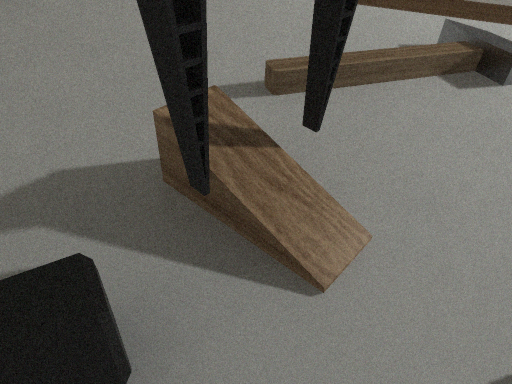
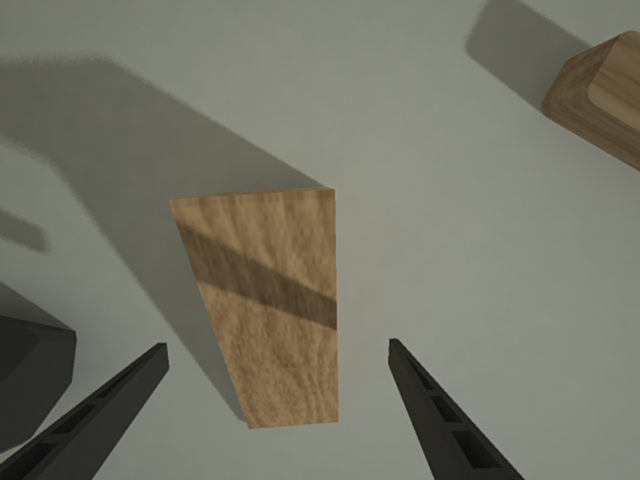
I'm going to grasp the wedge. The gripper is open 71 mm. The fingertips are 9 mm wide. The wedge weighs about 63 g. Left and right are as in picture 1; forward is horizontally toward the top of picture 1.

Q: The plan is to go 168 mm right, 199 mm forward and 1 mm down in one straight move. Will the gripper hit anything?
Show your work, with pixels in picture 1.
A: Path of the gripper's tip: (261, 155) to (449, 32)
Height above the table: 32 mm to 32 mm
Nothing is in the way.
Answer: No
